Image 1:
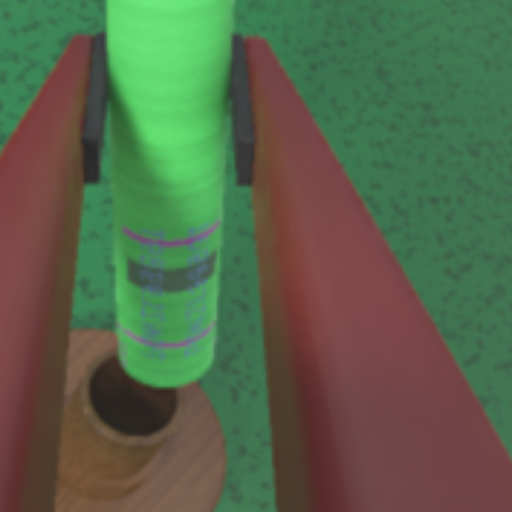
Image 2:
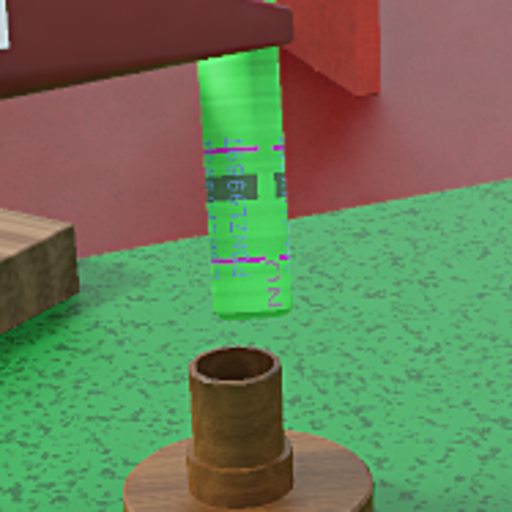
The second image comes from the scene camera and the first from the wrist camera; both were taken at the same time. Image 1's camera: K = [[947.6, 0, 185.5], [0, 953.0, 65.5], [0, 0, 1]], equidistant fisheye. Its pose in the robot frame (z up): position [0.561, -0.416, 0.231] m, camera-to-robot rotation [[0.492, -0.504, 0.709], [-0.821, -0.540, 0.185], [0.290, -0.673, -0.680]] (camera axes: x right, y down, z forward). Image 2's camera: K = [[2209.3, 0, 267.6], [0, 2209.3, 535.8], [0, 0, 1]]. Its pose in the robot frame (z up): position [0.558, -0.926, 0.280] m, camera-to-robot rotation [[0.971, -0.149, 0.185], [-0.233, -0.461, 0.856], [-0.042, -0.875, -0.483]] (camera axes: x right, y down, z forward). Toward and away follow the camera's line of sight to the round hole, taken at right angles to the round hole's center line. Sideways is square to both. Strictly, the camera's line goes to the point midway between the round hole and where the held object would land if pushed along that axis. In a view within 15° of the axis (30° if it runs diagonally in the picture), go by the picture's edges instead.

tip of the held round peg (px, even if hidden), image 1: (166, 356)
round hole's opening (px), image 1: (133, 394)
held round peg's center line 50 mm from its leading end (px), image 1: (168, 176)
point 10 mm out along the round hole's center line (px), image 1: (144, 376)
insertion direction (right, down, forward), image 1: [-0.29, 0.67, 0.68]
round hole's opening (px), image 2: (234, 364)
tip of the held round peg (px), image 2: (253, 317)
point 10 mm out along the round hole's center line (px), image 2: (232, 328)
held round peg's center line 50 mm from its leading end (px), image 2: (241, 121)
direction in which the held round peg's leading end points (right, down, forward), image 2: [0.06, 0.99, 0.15]
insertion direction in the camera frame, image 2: [0.04, 0.87, 0.48]
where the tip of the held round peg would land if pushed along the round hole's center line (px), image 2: (256, 363)
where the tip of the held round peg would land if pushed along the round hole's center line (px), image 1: (150, 380)
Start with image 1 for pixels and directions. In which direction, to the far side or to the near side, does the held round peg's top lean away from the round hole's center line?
far side
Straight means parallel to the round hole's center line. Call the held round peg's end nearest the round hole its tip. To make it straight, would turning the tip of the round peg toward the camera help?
No
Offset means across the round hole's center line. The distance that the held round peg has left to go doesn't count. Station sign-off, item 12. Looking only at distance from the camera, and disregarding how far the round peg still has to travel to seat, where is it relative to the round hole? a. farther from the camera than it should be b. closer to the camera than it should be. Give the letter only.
a
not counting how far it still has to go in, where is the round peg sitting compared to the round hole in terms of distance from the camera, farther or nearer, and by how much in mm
farther, 5.4 mm
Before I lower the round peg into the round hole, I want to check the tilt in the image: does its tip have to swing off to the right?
No
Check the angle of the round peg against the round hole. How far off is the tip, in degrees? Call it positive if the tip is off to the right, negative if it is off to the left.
+20°
